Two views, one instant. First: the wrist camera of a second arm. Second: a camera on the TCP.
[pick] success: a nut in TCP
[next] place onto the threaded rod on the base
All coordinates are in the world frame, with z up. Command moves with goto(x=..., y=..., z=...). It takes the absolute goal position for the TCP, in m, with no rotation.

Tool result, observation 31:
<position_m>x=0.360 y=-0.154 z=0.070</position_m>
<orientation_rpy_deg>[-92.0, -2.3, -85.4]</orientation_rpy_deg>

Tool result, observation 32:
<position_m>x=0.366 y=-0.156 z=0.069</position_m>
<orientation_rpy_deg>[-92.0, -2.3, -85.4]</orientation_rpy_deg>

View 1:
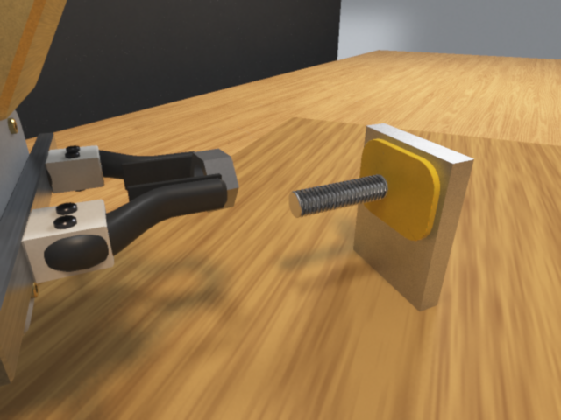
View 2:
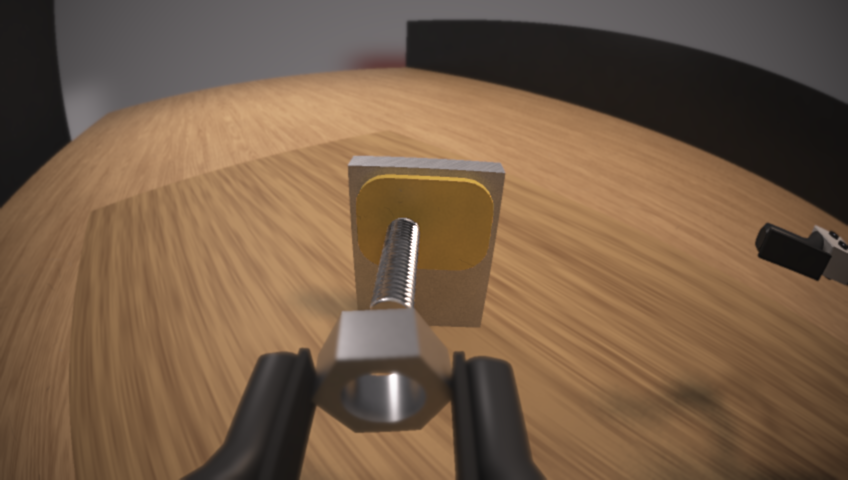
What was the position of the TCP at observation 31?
x=0.360 y=-0.154 z=0.070
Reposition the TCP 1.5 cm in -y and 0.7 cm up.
goto(x=0.366, y=-0.171, z=0.076)
